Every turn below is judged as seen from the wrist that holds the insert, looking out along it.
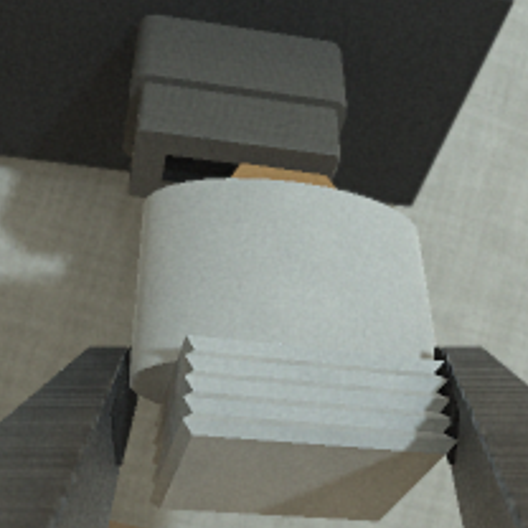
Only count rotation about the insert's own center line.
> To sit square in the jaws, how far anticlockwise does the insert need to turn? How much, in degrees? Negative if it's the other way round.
15
